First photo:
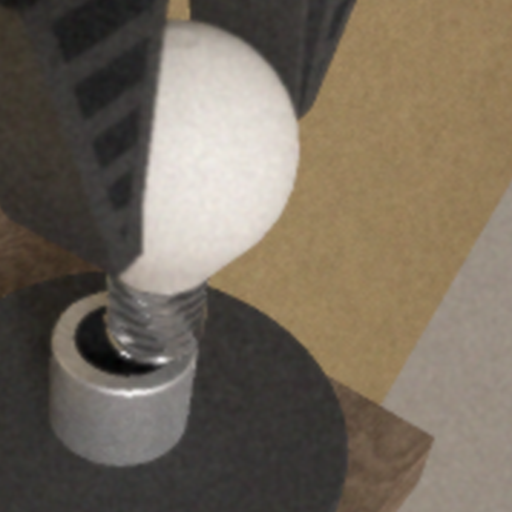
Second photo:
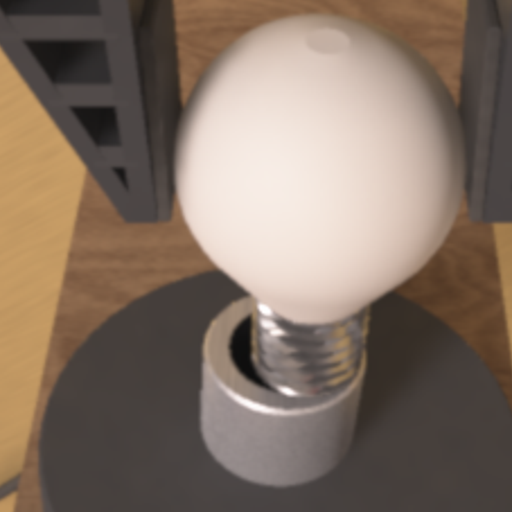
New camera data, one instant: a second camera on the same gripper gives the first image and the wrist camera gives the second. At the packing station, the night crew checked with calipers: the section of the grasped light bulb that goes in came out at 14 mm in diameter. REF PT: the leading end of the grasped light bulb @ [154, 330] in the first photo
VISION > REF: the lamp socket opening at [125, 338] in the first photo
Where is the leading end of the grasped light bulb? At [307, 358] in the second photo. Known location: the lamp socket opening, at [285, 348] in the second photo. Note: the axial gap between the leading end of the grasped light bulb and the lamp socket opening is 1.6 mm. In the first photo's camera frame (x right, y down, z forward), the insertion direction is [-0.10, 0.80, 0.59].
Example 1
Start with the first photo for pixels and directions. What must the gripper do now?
Move the grasped light bulb 3.8 mm to the left and 0.7 mm toward the viewer. Then push it straight in.
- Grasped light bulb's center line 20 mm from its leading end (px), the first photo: [163, 222]
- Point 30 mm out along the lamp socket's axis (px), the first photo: [143, 168]
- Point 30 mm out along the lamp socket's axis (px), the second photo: [304, 169]
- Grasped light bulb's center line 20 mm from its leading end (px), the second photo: [315, 242]
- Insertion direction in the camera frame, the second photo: [-0.09, 0.74, 0.66]
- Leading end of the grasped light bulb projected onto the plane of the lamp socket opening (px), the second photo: [306, 366]
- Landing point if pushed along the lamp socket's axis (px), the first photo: [153, 337]

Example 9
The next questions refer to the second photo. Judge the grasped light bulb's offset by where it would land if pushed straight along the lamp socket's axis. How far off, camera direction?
2.6 mm too close to the camera.

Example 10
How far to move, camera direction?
2.6 mm away from the camera.
